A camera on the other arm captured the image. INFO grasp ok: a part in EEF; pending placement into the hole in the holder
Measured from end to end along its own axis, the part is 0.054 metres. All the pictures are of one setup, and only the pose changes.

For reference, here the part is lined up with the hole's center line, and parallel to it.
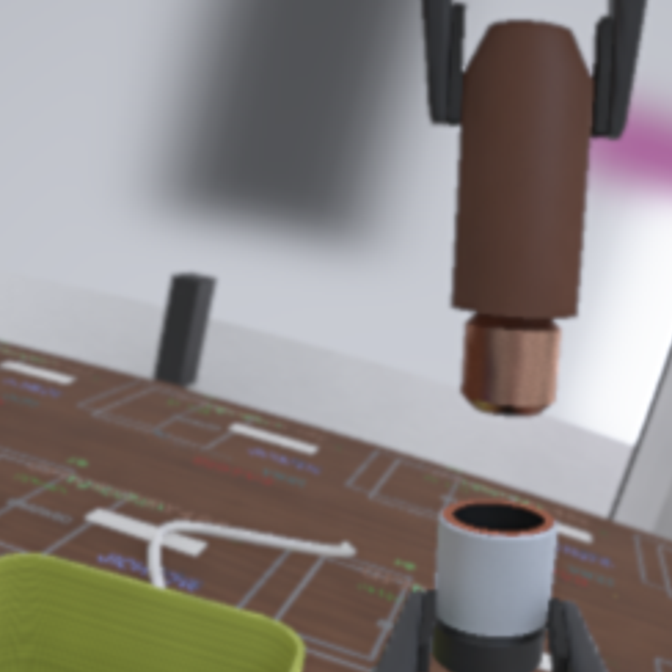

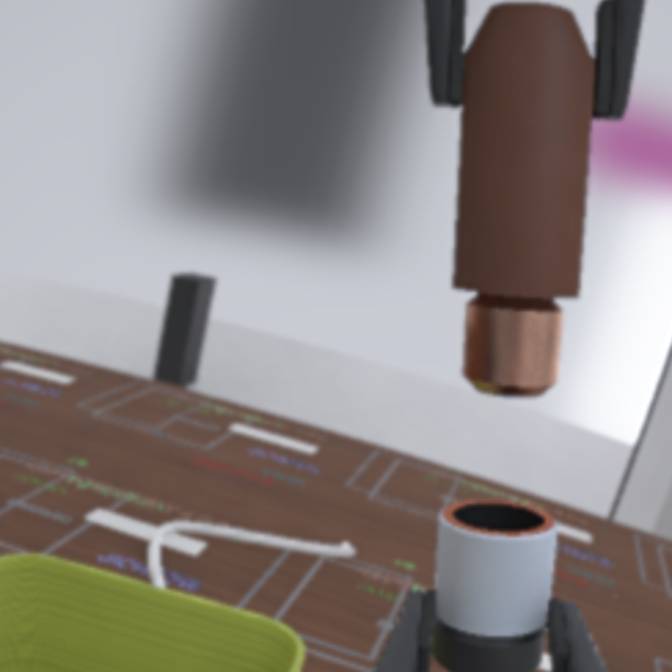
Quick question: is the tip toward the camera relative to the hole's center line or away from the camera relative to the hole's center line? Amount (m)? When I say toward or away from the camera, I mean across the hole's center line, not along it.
0.0000 m
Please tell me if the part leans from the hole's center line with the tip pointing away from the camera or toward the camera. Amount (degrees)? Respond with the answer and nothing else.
0.0 degrees
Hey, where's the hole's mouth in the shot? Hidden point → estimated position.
(498, 517)
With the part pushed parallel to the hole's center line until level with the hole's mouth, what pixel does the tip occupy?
(499, 517)

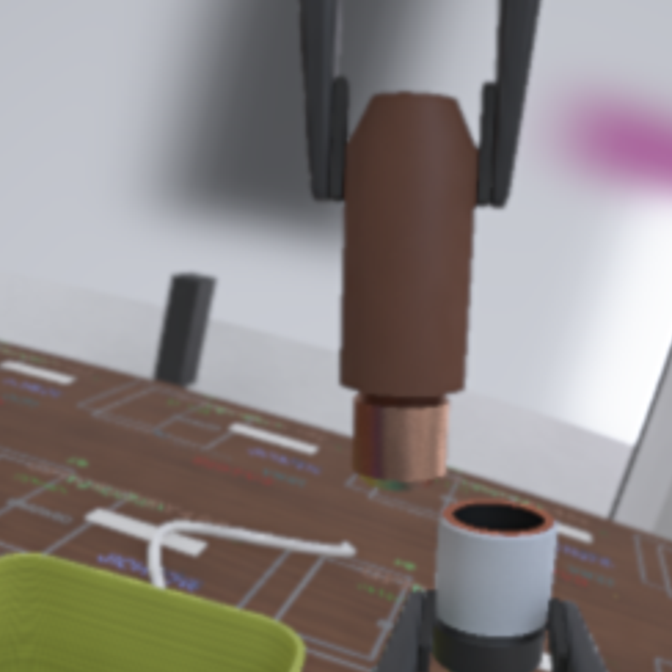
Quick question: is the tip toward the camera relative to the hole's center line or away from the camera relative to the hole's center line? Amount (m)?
toward, 0.0015 m
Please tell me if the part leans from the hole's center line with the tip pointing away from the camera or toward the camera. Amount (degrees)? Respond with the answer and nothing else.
0.0 degrees
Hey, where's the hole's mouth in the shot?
(498, 517)
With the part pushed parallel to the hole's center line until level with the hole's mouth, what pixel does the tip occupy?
(397, 514)

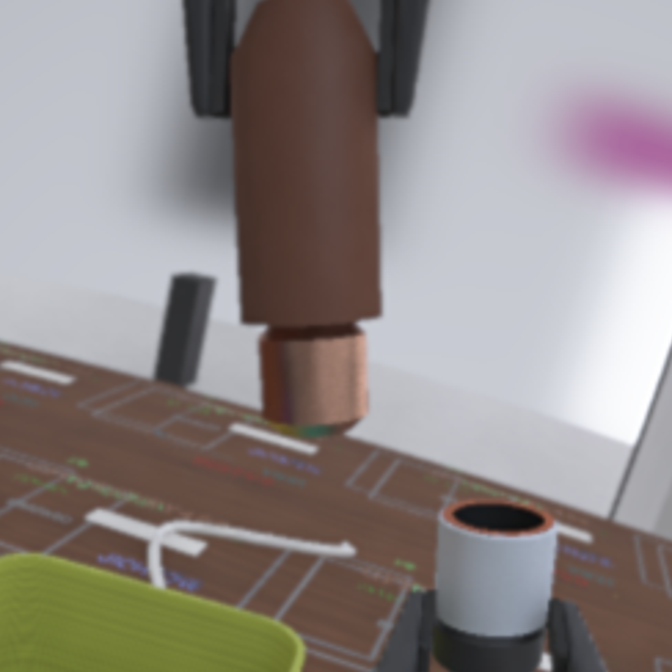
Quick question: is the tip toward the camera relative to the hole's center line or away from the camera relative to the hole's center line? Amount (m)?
toward, 0.0132 m
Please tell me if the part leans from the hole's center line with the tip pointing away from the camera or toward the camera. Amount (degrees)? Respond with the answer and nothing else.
toward, 0.3 degrees
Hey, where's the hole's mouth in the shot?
(498, 517)
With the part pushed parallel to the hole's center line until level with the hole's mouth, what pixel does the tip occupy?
(315, 540)

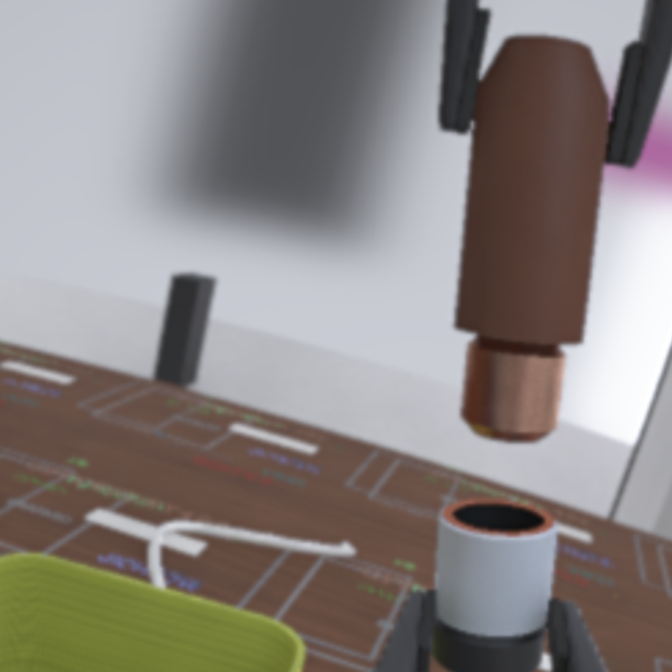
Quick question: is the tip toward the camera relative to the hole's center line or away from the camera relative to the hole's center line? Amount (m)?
toward, 0.0036 m
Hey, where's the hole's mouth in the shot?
(498, 517)
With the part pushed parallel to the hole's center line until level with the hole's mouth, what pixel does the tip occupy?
(499, 525)

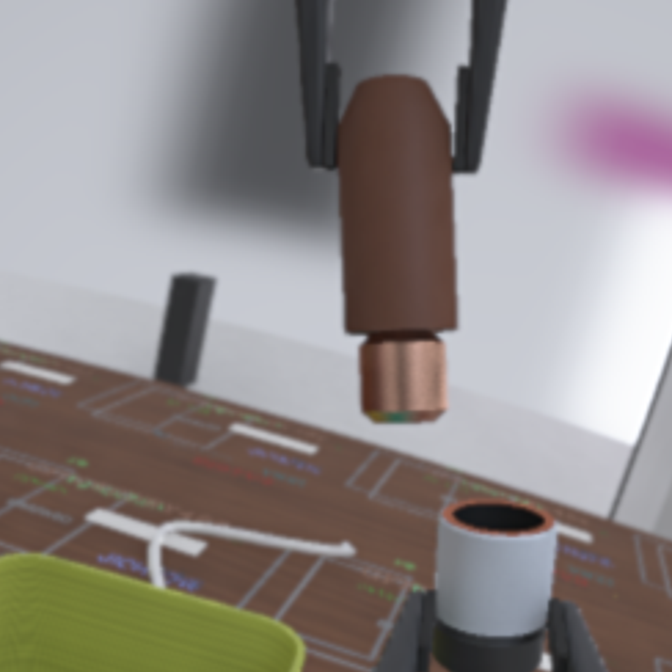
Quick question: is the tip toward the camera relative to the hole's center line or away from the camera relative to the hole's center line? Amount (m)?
away, 0.0100 m
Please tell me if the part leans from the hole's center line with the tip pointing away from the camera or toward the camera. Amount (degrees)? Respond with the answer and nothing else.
toward, 9.8 degrees
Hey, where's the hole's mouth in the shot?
(498, 517)
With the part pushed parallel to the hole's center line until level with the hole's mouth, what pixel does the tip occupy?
(402, 490)

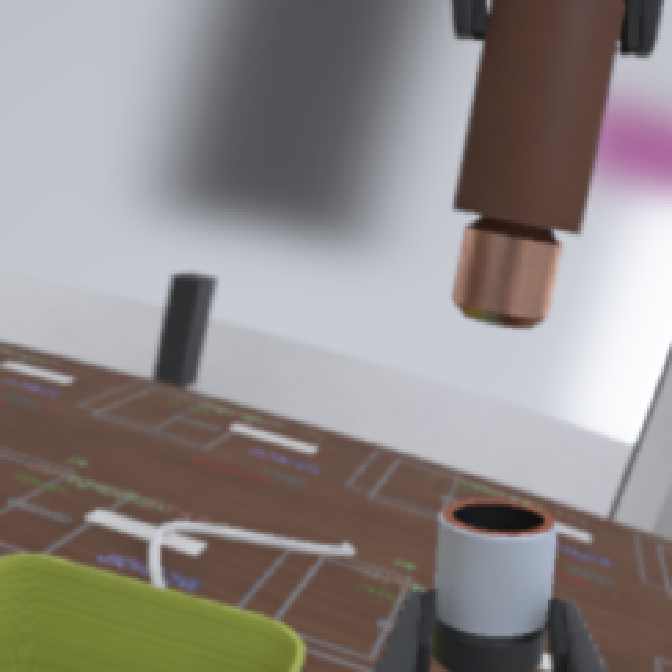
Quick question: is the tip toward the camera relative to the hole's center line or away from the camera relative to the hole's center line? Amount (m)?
toward, 0.0004 m
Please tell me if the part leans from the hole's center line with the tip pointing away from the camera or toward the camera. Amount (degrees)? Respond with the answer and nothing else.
away, 1.3 degrees
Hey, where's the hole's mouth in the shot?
(498, 517)
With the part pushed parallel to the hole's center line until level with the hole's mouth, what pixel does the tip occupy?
(483, 516)

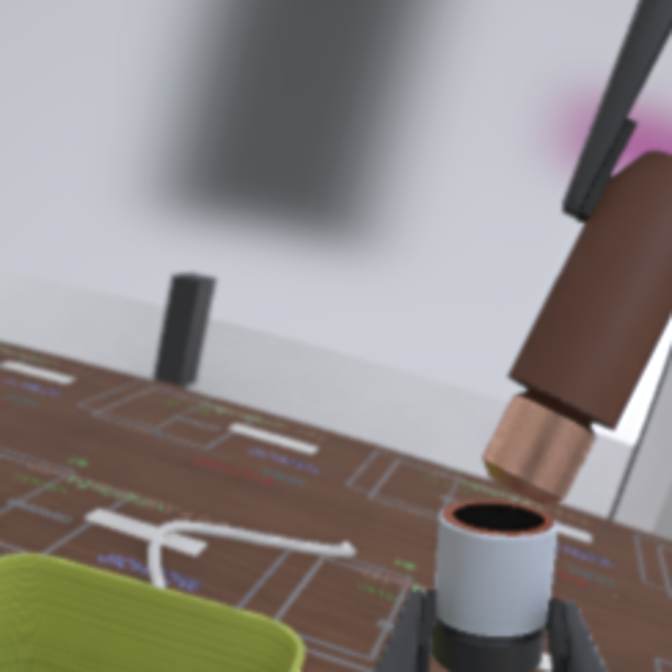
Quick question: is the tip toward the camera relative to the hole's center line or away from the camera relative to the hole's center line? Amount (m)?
toward, 0.0007 m
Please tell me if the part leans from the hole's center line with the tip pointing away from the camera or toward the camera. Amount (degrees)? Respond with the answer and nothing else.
toward, 14.1 degrees
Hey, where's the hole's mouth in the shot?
(498, 517)
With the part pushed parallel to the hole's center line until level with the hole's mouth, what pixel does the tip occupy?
(514, 519)
